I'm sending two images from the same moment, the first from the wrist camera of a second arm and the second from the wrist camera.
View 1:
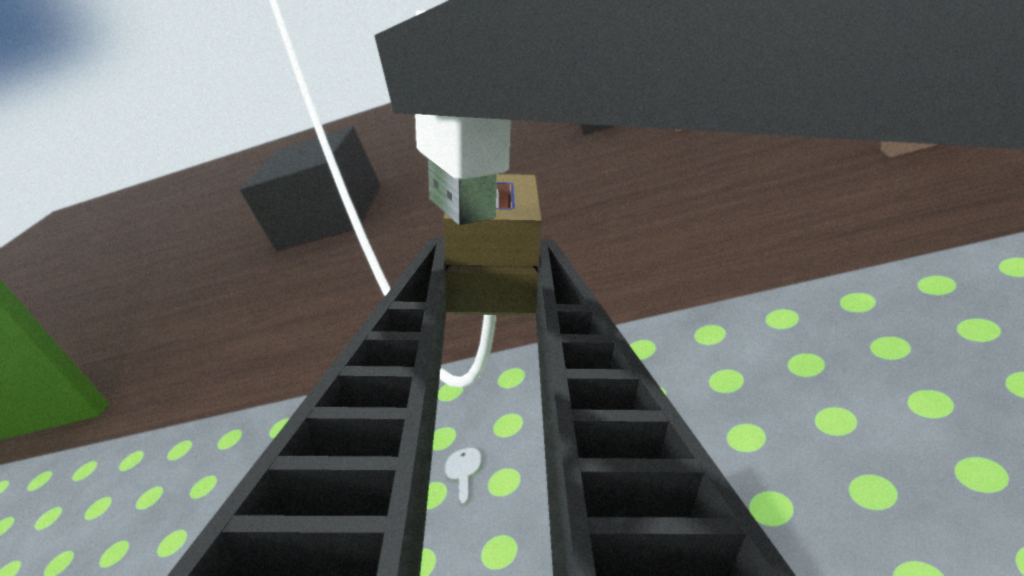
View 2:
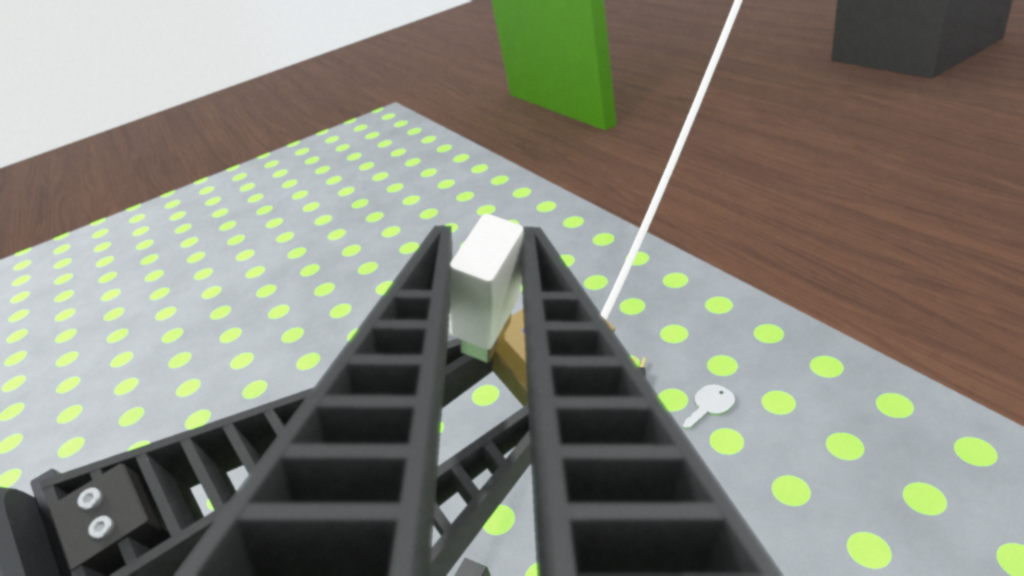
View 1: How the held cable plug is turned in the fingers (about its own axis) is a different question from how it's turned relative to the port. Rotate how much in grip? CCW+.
+24.7°

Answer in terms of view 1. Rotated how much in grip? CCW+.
-24.7°

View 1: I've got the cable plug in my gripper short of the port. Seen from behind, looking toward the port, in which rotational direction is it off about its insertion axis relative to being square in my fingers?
Clockwise

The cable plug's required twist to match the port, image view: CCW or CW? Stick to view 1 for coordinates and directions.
CW

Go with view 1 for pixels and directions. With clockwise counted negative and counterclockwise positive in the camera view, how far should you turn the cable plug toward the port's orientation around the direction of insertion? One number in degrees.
-28.1°

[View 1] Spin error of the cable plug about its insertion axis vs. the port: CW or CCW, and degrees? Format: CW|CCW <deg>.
CCW 28.1

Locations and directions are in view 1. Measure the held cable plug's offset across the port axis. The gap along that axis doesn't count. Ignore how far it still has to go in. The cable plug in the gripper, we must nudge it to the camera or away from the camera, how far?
Away from the camera, 17.9 mm.

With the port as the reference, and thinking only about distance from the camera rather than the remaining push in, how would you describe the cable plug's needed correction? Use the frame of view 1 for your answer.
Further from the camera

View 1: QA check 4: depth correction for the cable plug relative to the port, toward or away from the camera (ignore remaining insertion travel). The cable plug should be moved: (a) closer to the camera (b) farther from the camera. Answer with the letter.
b

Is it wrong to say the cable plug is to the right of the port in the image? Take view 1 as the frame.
Yes

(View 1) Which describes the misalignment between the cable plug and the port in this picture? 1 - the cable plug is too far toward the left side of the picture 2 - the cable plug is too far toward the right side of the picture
1

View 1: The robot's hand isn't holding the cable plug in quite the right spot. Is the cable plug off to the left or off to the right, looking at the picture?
It's off to the left.
